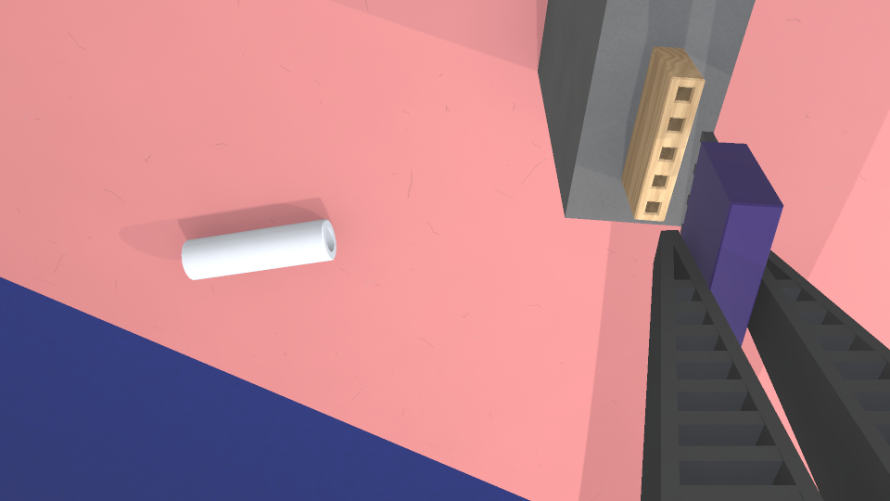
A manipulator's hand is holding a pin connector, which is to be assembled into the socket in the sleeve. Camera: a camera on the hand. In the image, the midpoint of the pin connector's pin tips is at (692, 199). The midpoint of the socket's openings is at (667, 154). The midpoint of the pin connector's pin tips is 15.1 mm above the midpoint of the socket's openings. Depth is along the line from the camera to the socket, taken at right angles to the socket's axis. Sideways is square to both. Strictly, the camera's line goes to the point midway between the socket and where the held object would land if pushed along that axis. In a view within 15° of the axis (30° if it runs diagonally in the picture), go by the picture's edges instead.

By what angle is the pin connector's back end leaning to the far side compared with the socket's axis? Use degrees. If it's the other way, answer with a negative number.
-5

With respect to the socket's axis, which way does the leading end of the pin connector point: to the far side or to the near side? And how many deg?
far side, 5 deg

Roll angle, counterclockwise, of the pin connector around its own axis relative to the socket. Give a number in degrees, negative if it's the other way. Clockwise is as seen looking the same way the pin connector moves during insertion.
3

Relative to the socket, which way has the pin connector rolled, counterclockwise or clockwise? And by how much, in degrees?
counterclockwise, 3 deg

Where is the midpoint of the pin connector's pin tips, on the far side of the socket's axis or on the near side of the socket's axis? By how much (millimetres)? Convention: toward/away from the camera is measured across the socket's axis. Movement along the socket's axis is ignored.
far side, 5 mm

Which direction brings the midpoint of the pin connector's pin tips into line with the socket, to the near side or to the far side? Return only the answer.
near side

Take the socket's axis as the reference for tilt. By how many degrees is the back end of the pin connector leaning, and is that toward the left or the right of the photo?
2°, toward the left.

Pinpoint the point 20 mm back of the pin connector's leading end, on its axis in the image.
(709, 242)

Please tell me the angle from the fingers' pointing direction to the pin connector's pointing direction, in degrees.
8 deg

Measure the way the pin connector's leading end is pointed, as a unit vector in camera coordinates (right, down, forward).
[0.12, -0.53, 0.84]

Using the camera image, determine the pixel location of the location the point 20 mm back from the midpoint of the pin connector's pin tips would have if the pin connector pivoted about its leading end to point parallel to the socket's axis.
(715, 247)

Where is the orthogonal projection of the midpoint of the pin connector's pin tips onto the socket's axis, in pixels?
(681, 184)

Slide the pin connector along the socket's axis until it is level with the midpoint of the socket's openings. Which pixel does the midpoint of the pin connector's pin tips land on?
(677, 168)
